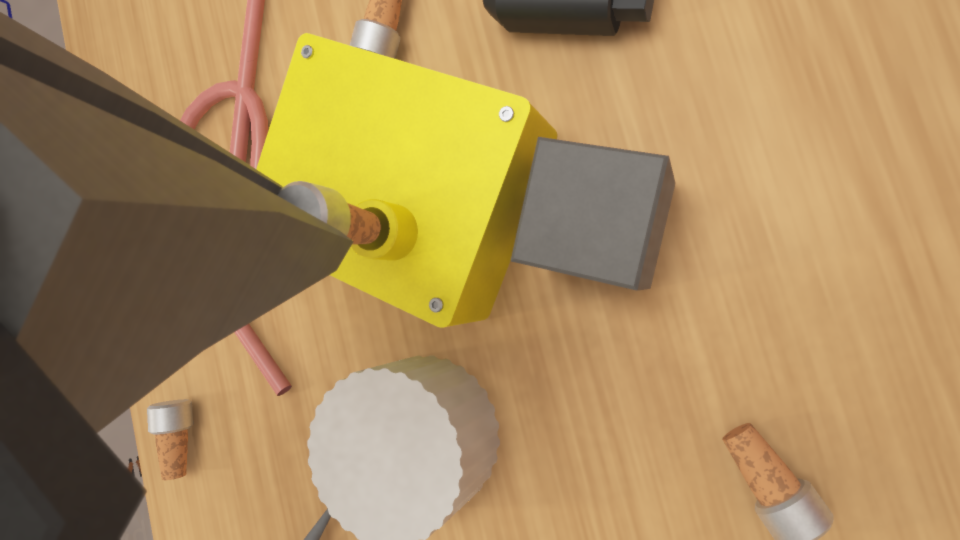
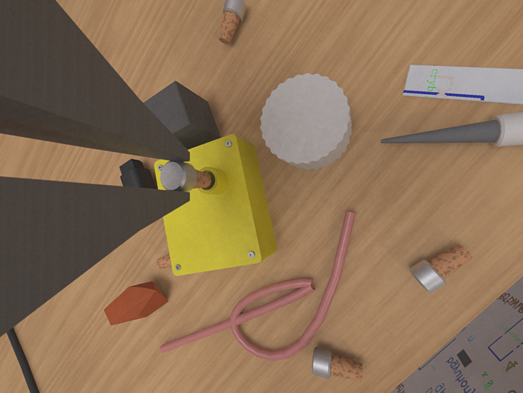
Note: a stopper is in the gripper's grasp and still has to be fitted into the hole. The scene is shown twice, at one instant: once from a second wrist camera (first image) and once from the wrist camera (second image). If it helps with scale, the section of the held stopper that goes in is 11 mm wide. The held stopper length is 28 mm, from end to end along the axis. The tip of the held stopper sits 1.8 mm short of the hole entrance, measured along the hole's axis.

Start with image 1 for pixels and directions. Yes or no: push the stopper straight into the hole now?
Yes. It's lined up and straight, so guide it straight in.
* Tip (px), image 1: [366, 227]
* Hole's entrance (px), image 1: [370, 228]
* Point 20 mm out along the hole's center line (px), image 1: [324, 221]
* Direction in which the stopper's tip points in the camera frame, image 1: [0.36, 0.02, 0.93]
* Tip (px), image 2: [204, 180]
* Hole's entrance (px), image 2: [206, 180]
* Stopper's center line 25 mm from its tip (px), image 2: [176, 176]
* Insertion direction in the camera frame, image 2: [0.36, 0.02, 0.93]
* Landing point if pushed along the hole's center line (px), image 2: [206, 180]
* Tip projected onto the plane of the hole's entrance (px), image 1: [370, 228]
